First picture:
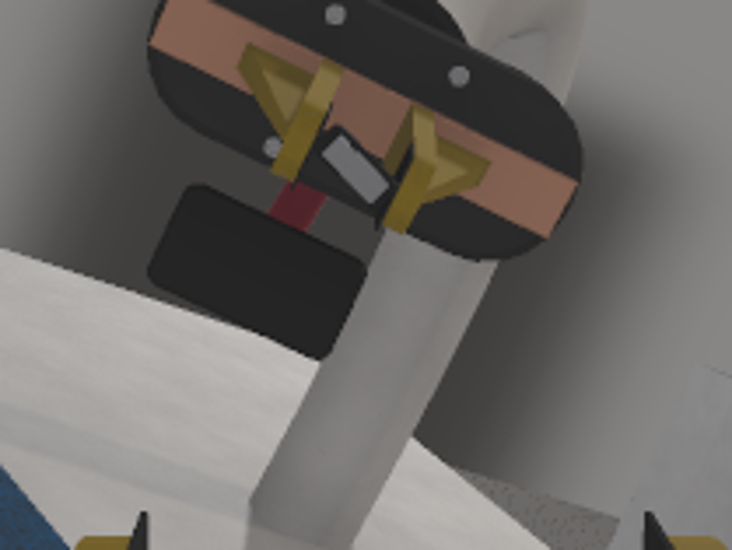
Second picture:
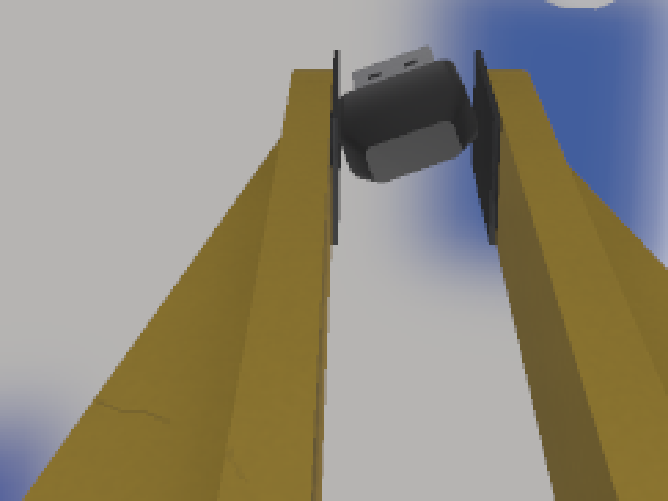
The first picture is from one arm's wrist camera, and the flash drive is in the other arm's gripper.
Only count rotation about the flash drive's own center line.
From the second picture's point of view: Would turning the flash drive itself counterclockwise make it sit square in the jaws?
No

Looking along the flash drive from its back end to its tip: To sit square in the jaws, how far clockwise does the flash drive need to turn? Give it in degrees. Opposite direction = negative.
20

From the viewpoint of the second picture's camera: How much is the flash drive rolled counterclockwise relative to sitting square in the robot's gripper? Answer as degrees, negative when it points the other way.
20

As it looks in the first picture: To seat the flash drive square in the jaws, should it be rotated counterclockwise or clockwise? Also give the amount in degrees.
20° counterclockwise
